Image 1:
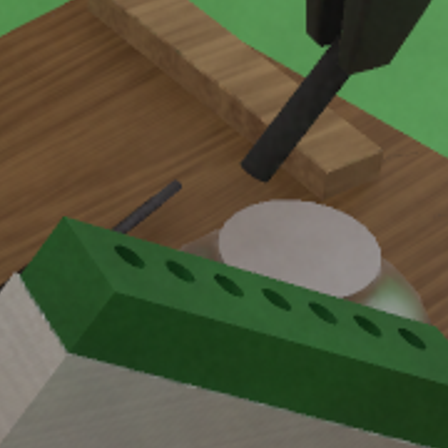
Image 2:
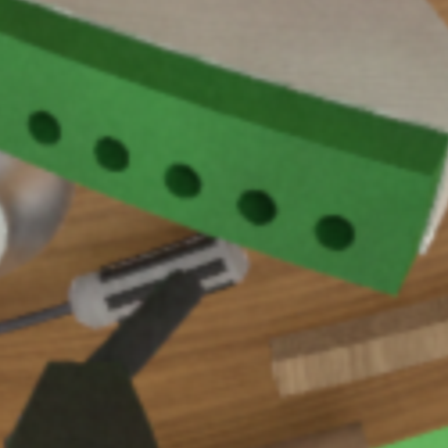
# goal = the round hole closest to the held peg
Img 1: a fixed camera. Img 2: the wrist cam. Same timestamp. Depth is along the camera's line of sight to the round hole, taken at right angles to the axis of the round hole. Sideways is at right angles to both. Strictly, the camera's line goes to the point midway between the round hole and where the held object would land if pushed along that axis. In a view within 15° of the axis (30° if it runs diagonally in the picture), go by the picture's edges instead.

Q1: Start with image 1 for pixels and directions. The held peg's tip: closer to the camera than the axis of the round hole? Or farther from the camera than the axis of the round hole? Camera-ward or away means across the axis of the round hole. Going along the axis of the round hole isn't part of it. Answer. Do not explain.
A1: farther
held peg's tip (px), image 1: (254, 172)
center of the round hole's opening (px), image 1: (180, 271)
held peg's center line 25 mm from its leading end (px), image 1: (322, 84)
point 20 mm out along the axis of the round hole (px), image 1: (231, 204)
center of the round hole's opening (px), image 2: (257, 207)
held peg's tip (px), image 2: (183, 287)
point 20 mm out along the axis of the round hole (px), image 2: (214, 258)
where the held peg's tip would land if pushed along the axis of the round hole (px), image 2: (247, 213)
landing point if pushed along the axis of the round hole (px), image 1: (181, 267)
